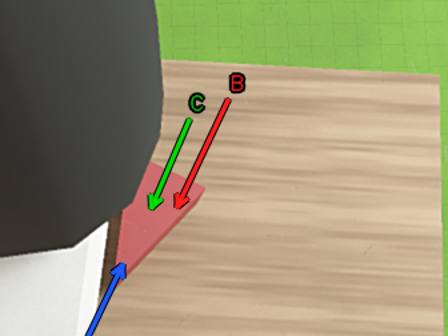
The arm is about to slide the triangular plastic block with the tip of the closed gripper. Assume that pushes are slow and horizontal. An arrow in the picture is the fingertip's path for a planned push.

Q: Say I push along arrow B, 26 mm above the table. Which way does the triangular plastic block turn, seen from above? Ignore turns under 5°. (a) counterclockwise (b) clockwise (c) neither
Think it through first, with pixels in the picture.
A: The push goes from (228, 100) to (177, 206).
In the picture, it goes mostly down.
The center of mass is at (147, 214).
The push's line passes right of the center of mass.
Pushing down, right of the center of mass, turns it clockwise.
Answer: b
